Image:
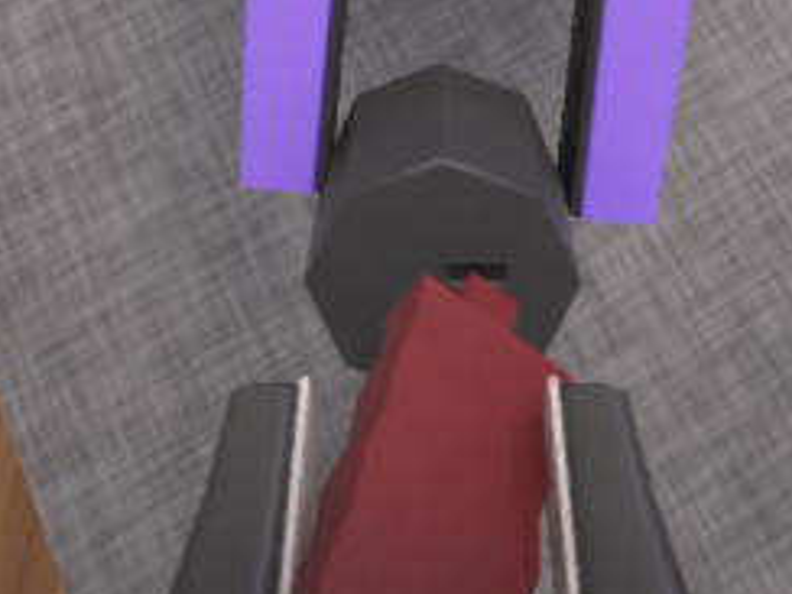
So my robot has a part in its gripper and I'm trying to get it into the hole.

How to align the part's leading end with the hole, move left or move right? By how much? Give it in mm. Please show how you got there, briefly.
Tip at (491, 292), hole at (477, 274)
Gap along the axis ≈ 4.3 mm
Pushed straight in, it lands at (488, 264)
Its miss has a component of 12.5 px right
Scale that way ≈ 9.26 px/mm
Offset = 12.5 / 9.26 = 1.3 mm
Answer: Left, 1.3 mm

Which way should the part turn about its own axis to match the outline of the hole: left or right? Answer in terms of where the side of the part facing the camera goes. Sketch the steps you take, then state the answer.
Across its tip, its midline runs from (466, 274) to (516, 310)
Matched to the hole, that would run from (461, 286) to (521, 299)
So it's rolled about 32° right
Answer: Left

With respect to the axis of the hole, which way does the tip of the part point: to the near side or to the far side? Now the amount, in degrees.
Near side, 7°

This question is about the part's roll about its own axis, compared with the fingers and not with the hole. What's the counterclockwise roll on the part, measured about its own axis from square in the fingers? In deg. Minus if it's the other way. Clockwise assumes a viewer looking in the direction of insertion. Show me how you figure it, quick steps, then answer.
Across its tip, its midline runs from (466, 274) to (516, 310)
Square in the fingers, that would run from (461, 285) to (521, 299)
So it's rolled about 31° clockwise
Answer: -31

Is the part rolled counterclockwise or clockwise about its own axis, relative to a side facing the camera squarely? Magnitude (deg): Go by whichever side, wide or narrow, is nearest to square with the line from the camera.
Clockwise, 21°

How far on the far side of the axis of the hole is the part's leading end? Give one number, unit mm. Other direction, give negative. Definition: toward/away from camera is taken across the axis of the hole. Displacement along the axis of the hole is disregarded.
-1.1

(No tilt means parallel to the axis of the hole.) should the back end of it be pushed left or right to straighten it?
right

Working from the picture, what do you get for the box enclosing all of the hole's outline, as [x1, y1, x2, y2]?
[445, 263, 509, 284]

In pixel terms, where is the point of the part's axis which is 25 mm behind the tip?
(424, 542)

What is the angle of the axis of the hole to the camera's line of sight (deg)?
39°

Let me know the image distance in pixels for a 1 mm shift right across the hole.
9.2

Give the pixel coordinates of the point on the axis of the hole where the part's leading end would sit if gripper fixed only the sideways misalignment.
(479, 303)

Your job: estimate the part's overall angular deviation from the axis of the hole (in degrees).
18°
